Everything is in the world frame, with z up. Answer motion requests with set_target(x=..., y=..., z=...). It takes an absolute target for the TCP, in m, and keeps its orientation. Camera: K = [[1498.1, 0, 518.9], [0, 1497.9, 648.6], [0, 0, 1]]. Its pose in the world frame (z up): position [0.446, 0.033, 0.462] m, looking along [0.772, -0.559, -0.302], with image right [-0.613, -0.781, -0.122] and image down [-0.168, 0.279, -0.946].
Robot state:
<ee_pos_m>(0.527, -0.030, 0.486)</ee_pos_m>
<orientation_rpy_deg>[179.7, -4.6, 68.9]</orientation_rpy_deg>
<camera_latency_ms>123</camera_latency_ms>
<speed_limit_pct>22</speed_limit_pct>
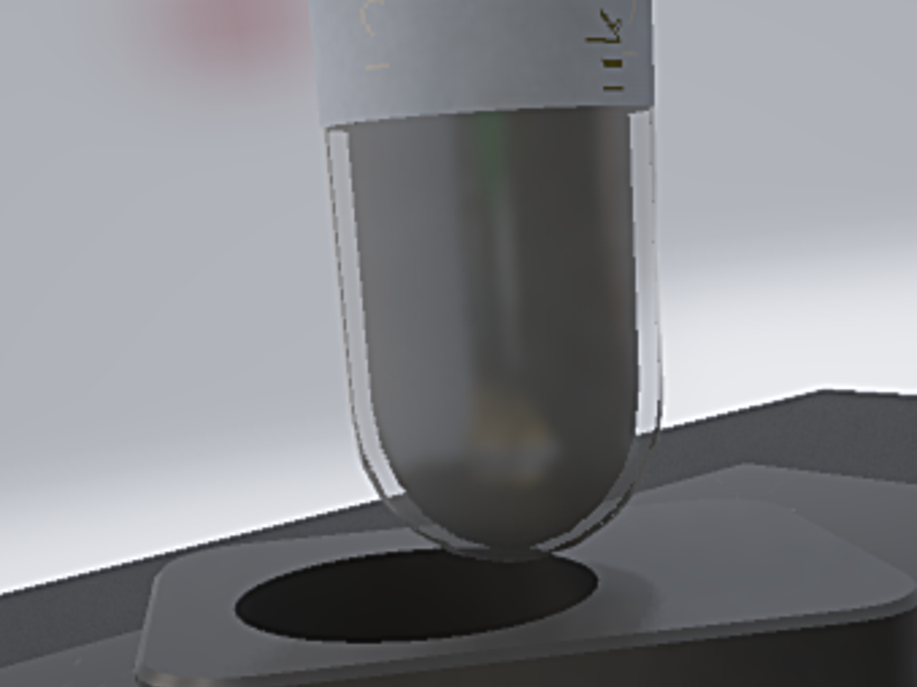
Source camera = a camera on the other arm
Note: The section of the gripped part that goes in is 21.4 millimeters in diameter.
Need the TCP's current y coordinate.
-0.030
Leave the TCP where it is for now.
set_target(x=0.527, y=-0.030, z=0.486)
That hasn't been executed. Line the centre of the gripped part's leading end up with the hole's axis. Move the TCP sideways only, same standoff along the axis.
set_target(x=0.529, y=-0.023, z=0.486)
